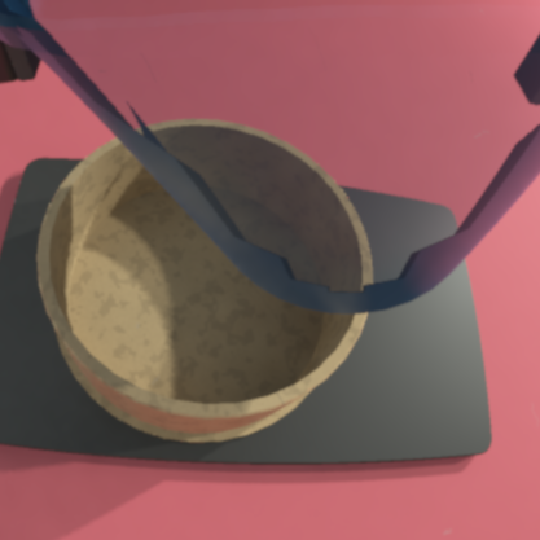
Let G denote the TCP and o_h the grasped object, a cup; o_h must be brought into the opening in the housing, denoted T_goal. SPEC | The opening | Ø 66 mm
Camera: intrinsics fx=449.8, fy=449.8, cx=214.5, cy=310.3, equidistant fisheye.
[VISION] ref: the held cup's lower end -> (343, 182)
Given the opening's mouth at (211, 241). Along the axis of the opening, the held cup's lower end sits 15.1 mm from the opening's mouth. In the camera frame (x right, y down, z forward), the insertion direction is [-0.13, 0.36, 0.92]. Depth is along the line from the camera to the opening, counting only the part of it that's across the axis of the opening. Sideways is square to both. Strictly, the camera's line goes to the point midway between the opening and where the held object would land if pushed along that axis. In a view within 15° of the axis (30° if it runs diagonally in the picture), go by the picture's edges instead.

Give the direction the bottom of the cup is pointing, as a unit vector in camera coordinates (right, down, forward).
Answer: [0.25, 0.33, 0.91]

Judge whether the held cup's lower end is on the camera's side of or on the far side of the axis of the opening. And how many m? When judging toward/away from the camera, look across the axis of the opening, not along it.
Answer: 0.0155 m to the far side

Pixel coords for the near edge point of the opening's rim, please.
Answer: (138, 386)

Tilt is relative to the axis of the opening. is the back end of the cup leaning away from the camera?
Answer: no

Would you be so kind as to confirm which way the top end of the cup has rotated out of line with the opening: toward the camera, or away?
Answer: Toward

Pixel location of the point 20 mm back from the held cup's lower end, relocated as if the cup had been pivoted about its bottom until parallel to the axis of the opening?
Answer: (386, 110)

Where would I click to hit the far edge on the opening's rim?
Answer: (265, 138)

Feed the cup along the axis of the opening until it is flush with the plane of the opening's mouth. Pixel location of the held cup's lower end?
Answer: (319, 223)

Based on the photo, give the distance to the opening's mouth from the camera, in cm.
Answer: 9.2 cm

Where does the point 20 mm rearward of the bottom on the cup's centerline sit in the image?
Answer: (341, 110)

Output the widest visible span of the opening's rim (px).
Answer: 315

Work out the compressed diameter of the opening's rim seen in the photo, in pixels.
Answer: 275

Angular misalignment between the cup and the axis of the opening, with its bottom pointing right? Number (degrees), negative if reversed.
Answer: 19.4

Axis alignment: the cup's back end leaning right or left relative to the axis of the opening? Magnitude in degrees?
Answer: 19.4 degrees left

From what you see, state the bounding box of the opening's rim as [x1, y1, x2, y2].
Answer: [49, 125, 362, 403]
